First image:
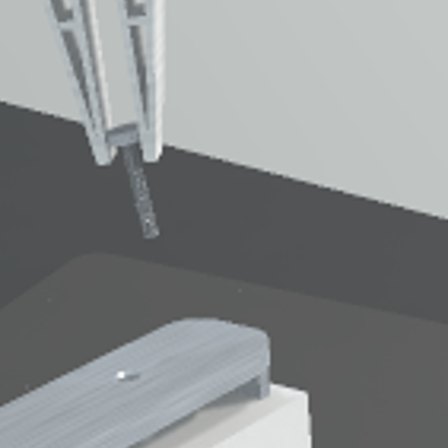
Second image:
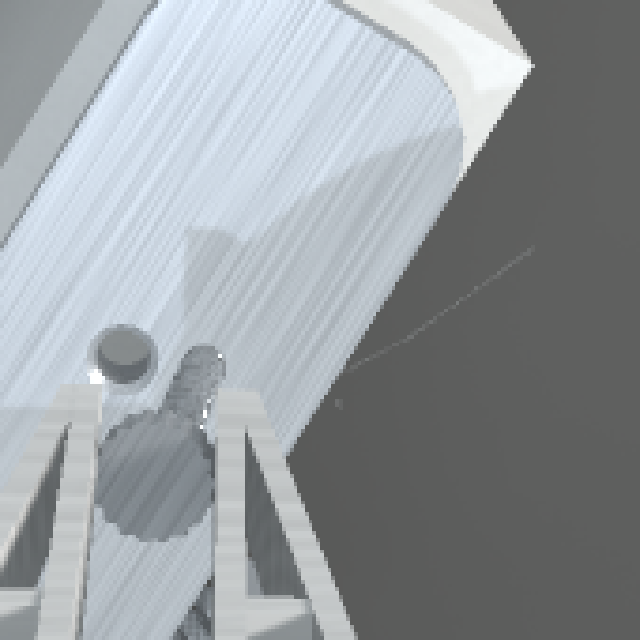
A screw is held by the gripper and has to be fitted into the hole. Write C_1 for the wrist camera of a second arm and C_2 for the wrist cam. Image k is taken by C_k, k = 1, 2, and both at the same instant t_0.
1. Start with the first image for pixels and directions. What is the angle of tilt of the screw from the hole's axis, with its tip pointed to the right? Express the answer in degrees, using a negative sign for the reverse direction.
8
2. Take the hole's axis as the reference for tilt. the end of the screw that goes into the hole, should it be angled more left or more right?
left
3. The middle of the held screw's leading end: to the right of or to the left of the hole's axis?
right
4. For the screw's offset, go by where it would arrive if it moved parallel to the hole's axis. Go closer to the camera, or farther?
Closer.
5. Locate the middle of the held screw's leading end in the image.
x=151, y=235
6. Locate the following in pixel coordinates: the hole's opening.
x=128, y=376
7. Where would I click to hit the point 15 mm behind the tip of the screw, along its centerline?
x=132, y=160
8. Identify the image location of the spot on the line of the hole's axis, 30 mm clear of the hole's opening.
x=108, y=229
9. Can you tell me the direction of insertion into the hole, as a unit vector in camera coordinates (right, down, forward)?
[0.11, 0.85, 0.51]
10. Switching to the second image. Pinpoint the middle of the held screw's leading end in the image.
x=204, y=365
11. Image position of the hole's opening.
x=122, y=360
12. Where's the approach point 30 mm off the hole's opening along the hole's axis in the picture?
x=104, y=503
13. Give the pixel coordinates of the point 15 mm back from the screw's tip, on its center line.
x=168, y=445
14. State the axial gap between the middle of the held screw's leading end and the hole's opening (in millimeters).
25.9
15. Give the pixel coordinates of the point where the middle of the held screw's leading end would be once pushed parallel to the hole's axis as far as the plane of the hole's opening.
x=206, y=259
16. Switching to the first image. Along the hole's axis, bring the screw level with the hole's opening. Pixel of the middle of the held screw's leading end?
x=167, y=359
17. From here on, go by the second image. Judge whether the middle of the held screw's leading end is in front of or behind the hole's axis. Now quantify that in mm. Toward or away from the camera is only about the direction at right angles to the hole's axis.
8.2 mm in front
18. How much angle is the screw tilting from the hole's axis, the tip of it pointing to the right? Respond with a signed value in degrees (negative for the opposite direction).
8
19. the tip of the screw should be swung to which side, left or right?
left
